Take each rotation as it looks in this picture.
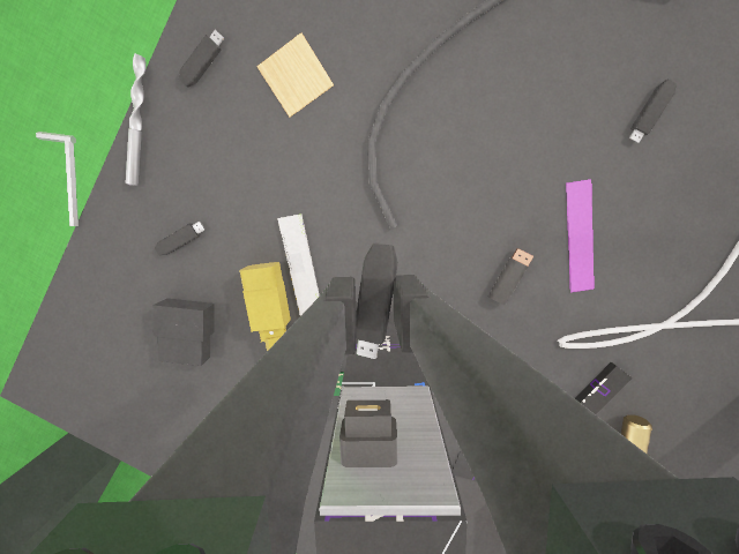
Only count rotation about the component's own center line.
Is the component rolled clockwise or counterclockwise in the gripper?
clockwise
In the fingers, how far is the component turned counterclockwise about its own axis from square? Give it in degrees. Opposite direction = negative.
-16
